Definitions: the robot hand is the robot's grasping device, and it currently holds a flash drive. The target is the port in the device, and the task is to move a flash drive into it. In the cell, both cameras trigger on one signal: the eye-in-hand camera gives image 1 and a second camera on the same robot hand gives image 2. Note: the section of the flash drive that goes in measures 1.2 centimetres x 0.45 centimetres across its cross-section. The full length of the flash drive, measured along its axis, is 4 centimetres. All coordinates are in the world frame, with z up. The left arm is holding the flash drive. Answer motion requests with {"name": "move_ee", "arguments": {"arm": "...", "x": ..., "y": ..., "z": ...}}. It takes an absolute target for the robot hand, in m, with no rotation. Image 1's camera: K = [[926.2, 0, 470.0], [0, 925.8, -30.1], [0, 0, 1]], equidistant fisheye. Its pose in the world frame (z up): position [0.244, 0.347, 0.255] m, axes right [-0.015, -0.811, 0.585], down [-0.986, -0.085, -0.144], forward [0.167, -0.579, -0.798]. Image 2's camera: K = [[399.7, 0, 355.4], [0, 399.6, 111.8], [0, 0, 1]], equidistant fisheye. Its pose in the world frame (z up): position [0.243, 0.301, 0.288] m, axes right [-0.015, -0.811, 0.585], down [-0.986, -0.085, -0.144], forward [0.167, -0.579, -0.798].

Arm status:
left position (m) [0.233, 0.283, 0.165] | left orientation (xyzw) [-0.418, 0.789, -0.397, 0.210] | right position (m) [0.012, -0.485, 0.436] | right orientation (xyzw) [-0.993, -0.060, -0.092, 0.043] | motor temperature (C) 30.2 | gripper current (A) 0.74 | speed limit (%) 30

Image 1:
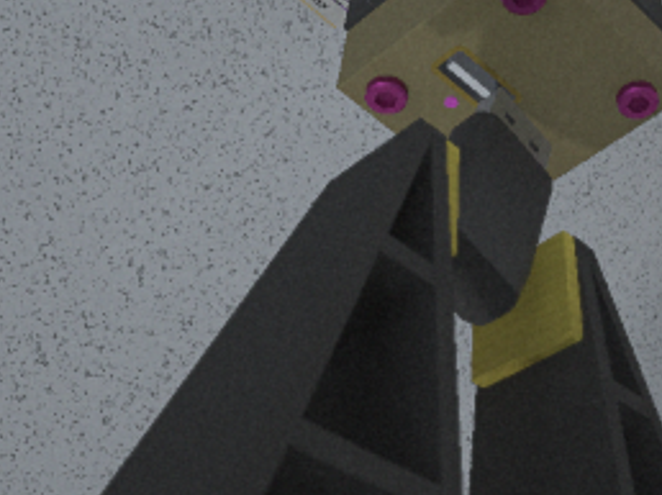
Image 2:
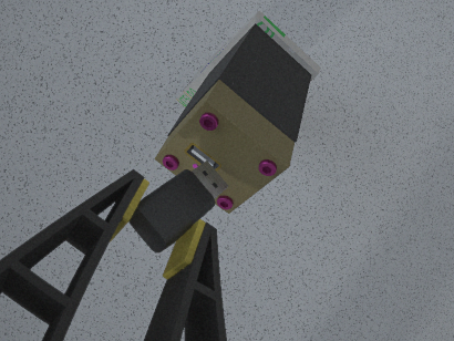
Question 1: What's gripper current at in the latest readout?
0.74 A

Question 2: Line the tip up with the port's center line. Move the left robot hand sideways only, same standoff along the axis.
{"name": "move_ee", "arguments": {"arm": "left", "x": 0.235, "y": 0.289, "z": 0.163}}
